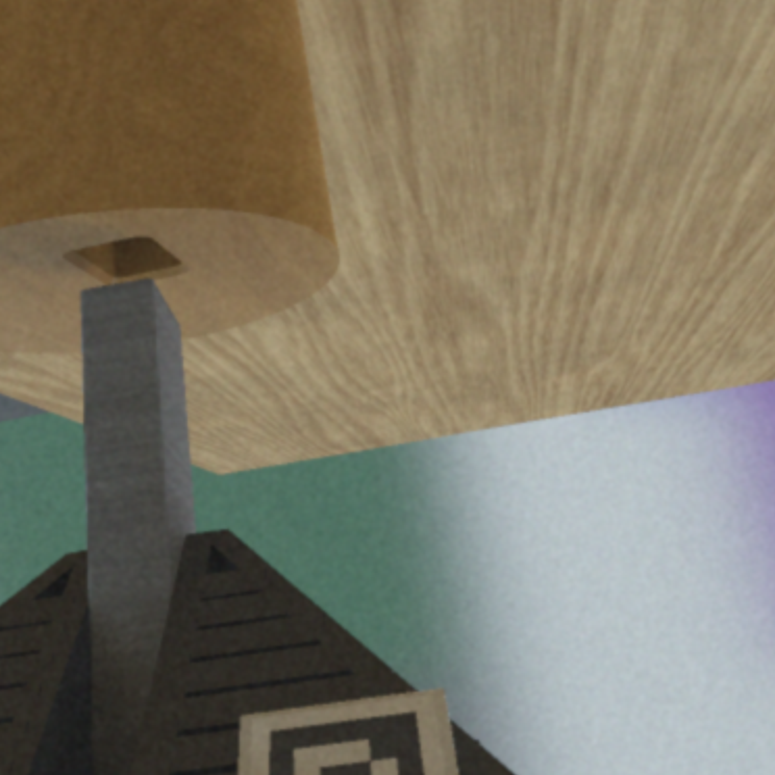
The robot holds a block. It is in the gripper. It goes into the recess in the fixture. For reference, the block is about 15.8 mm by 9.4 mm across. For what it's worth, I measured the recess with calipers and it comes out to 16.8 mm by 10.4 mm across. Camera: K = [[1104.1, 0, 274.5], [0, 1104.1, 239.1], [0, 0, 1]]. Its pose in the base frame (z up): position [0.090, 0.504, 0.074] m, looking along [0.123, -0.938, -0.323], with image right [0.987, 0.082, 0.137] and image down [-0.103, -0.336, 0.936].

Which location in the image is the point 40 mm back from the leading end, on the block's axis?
(148, 626)

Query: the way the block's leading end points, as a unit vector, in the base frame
[0.04, -0.17, -0.98]

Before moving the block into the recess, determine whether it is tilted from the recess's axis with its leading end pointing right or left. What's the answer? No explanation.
right

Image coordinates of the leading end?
(132, 308)

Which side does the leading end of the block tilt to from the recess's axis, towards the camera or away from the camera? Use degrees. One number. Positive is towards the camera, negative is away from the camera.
-10

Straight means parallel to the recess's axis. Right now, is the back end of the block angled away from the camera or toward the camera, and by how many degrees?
Toward the camera, 10 degrees

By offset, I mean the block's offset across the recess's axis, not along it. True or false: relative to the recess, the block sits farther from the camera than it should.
False

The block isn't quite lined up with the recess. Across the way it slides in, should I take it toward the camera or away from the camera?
away

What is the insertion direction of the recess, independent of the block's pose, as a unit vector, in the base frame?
[0.00, 0.00, -1.00]

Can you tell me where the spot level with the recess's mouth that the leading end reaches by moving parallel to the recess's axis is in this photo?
(127, 255)

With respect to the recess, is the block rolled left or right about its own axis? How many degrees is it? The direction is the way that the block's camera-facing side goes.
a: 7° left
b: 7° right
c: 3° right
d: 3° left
b

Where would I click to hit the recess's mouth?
(128, 263)

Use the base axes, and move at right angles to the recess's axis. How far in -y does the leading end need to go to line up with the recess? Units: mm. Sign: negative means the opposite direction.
3
